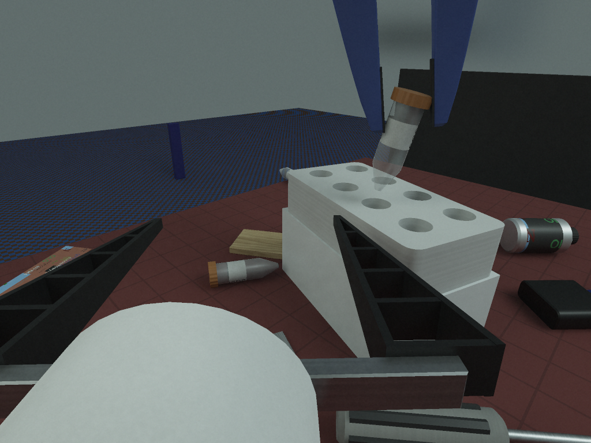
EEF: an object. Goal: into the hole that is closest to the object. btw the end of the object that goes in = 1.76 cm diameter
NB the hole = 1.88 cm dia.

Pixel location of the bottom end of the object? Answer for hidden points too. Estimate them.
(377, 189)
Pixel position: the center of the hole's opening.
(376, 203)
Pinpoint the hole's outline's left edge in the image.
(361, 201)
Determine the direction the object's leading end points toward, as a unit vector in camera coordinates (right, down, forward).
[-0.22, 0.86, 0.46]
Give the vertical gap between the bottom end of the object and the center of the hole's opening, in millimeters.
10 mm
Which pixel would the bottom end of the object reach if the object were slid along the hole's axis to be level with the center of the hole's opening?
(376, 203)
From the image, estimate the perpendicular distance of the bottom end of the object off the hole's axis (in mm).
1 mm
